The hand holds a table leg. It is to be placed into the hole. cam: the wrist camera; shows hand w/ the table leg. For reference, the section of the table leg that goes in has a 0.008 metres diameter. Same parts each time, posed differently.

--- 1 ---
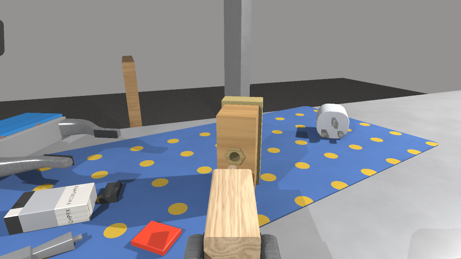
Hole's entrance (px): (234, 156)
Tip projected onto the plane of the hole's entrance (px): (236, 156)
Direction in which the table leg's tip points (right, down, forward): [0.00, -0.32, 0.95]
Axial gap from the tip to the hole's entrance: 22.0 mm

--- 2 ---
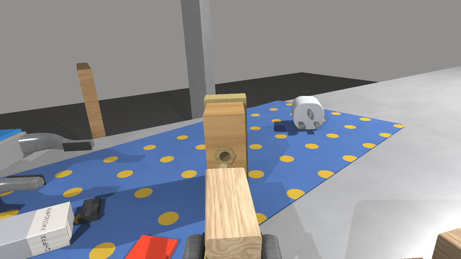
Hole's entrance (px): (225, 156)
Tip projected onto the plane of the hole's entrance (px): (224, 159)
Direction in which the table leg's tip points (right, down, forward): [-0.09, -0.34, 0.94]
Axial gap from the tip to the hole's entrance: 14.6 mm

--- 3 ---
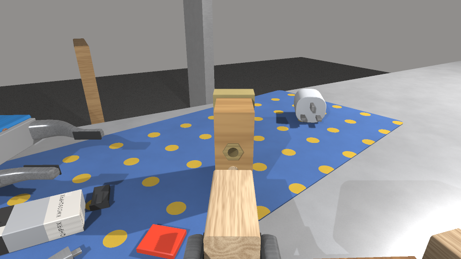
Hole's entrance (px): (233, 152)
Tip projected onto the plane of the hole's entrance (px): (233, 155)
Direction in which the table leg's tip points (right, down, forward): [0.01, -0.31, 0.95]
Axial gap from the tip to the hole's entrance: 22.4 mm

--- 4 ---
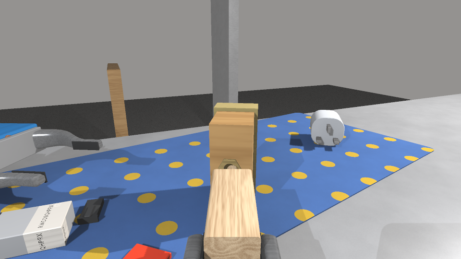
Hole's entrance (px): (229, 169)
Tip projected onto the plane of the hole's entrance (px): (232, 168)
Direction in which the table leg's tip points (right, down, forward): [0.00, -0.32, 0.95]
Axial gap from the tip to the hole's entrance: 1.8 mm
